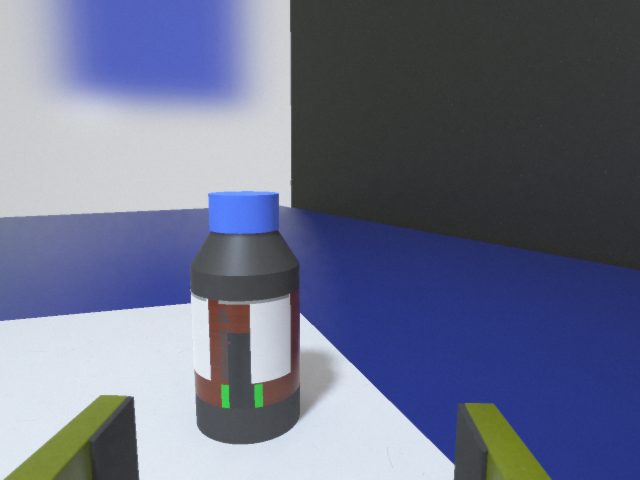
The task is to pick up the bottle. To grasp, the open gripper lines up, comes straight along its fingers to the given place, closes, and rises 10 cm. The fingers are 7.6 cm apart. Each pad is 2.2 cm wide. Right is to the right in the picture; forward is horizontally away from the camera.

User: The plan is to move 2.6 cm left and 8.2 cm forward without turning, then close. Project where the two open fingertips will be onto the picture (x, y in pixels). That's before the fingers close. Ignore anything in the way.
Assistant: (149, 324) and (333, 327)

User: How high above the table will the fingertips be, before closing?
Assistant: 4.2 cm

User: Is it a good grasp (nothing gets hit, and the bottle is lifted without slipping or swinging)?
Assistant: Yes

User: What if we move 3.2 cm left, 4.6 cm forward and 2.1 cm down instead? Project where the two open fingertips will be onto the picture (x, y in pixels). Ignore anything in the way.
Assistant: (99, 417) and (319, 422)

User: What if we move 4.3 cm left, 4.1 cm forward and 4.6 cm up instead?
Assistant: (39, 226) and (282, 228)

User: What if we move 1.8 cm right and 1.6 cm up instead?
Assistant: (208, 375) and (536, 382)
